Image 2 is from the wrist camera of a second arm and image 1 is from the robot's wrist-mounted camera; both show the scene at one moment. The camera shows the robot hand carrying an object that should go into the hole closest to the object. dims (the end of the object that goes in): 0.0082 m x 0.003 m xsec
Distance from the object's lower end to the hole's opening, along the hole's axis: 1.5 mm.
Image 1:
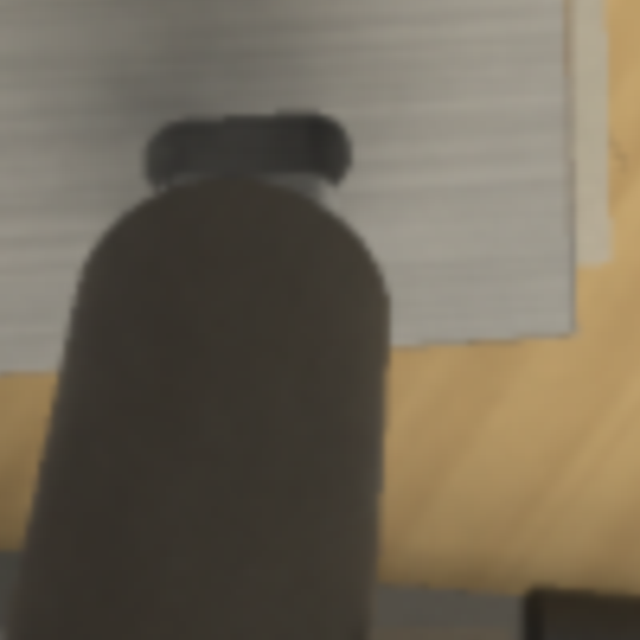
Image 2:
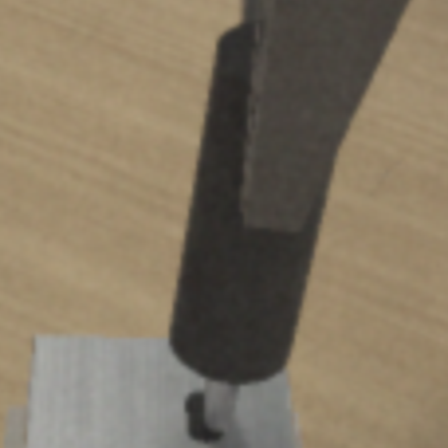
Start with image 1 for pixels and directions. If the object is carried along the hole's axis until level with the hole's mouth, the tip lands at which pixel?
(246, 185)

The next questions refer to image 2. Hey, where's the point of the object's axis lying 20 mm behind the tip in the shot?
(245, 266)

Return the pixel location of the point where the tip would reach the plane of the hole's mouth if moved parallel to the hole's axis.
(216, 417)

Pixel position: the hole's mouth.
(204, 416)

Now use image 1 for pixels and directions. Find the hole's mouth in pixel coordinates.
(247, 158)

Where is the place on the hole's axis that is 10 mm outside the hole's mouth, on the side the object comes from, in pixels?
(254, 261)

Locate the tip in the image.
(247, 200)

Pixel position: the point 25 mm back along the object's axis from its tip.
(203, 543)

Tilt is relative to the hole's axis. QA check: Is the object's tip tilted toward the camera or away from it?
The tip is tilted 4° toward the camera.

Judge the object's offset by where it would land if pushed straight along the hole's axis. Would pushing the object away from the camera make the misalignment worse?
Yes

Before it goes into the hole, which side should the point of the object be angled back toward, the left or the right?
It should be angled back toward the left.

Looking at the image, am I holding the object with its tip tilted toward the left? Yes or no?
No

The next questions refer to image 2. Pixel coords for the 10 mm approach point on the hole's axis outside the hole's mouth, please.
(210, 343)

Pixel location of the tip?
(217, 406)

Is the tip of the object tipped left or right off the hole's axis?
left

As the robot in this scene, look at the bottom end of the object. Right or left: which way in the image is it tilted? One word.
left
